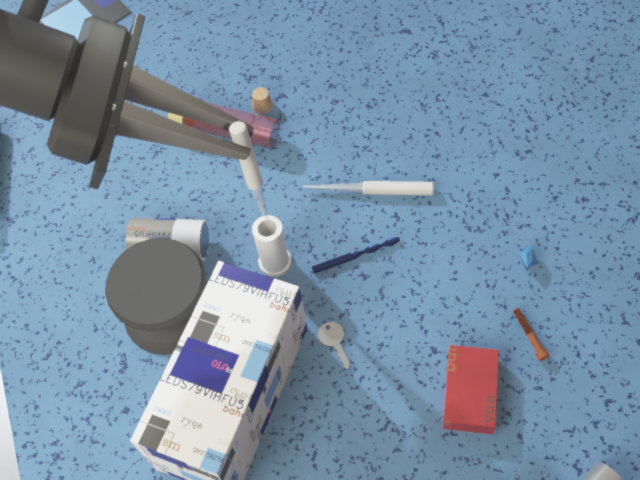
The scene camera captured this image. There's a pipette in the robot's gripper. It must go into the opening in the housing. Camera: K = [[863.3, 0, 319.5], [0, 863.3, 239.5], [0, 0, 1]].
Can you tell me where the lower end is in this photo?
(269, 227)

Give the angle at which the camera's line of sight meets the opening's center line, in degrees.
30.9°

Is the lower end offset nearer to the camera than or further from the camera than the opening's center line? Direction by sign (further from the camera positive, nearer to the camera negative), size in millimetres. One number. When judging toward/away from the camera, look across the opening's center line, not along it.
-1

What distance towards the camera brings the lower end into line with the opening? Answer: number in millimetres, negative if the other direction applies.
-1

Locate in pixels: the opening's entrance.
(267, 228)

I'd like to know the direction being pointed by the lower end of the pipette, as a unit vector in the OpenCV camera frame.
[0.14, 0.59, 0.79]

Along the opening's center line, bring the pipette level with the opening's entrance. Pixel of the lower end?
(269, 228)

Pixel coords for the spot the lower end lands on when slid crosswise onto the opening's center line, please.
(266, 227)

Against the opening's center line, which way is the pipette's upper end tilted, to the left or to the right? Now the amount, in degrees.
left, 2.5°

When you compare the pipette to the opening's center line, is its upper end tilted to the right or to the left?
left

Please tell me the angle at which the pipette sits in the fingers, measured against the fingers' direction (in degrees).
55.7°

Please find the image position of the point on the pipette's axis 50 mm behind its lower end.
(255, 185)

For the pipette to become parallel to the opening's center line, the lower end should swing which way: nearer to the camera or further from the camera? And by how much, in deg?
further, 8.5°

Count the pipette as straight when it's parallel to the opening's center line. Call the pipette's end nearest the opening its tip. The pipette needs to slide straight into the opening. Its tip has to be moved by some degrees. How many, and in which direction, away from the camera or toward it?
8.5 degrees, away from the camera.

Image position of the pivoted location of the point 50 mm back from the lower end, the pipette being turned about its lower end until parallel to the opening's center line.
(260, 192)

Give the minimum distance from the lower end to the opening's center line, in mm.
2 mm
